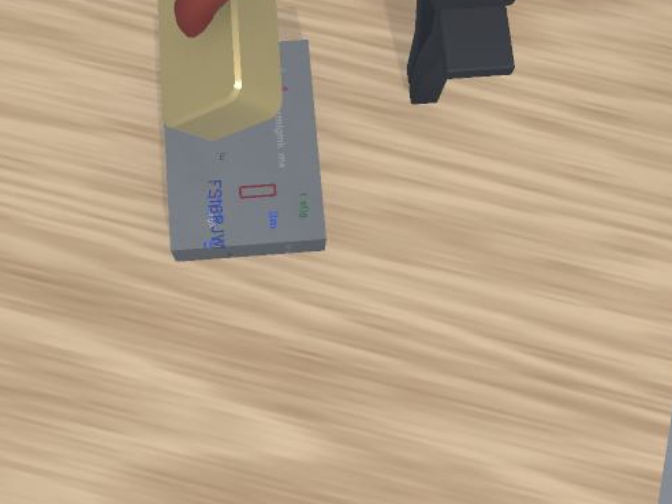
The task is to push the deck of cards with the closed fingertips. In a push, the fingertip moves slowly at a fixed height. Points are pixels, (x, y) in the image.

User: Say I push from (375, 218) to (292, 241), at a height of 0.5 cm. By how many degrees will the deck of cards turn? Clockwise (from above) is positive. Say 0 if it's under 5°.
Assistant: 17
